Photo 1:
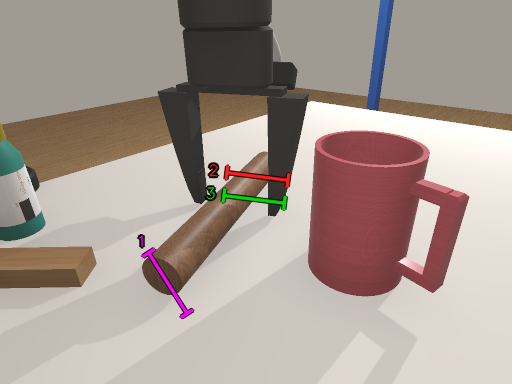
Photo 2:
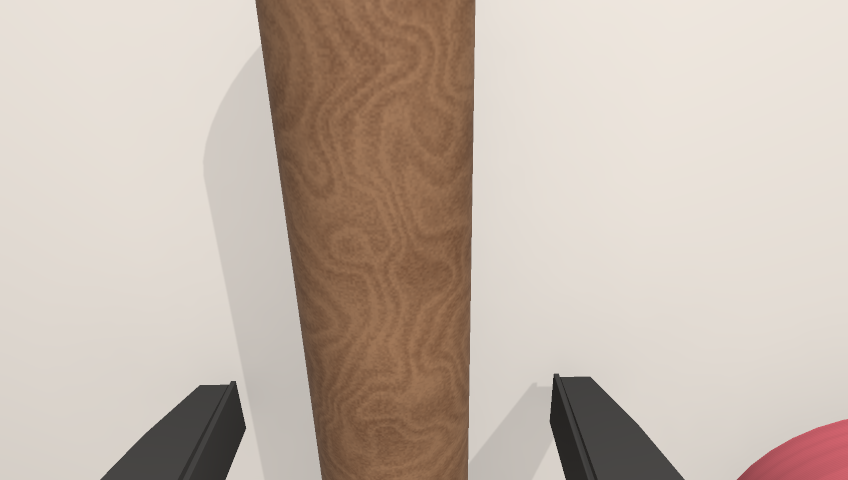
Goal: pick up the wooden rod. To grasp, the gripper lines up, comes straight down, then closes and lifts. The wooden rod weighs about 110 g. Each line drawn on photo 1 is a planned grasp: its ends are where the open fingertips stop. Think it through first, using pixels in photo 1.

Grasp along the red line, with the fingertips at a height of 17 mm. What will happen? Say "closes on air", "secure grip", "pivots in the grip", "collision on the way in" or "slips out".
Open fingertips: [226, 172] and [287, 180]
Way in: clear.
The fingers overlap it by 16 mm from their tips.
Width at the pads: 32 mm
Once gripped, the pads press on it about 5° from head-on.
Weight: about 110 g
Center of mass: [228, 204], 71 mm horizontally from the middle of where it's gripped
The pads can hold that.
Answer: secure grip
